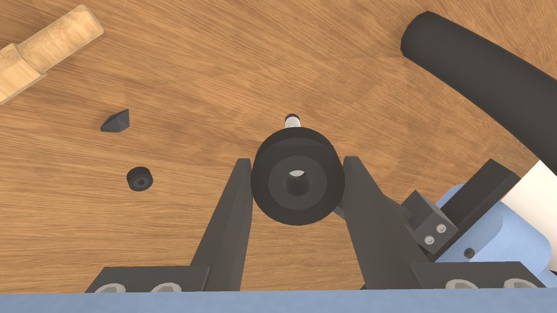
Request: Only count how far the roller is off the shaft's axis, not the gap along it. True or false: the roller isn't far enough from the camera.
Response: True

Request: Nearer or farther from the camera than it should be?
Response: nearer

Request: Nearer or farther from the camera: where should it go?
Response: farther
